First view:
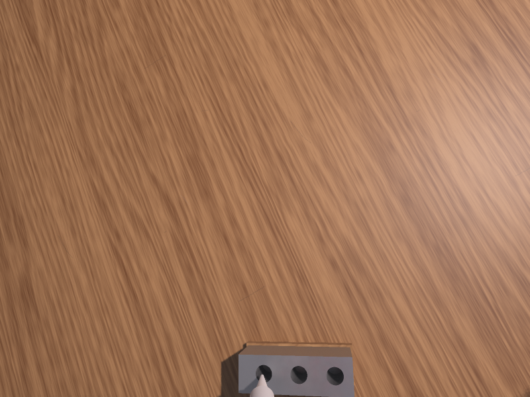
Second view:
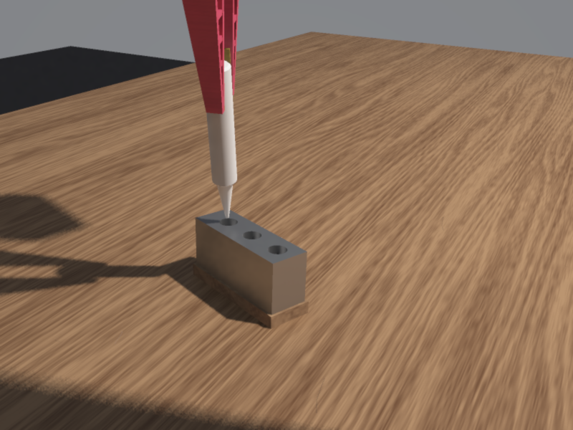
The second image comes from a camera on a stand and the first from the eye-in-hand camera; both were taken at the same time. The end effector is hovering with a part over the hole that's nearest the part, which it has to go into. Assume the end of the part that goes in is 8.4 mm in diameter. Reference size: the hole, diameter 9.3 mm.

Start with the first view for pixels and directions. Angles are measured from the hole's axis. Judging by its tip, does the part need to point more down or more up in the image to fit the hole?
down
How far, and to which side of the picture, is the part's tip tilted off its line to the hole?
10° to the left
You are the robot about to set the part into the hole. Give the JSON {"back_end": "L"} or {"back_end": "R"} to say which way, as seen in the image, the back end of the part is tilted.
{"back_end": "R"}
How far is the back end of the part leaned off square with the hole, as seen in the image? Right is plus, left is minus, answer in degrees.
10°
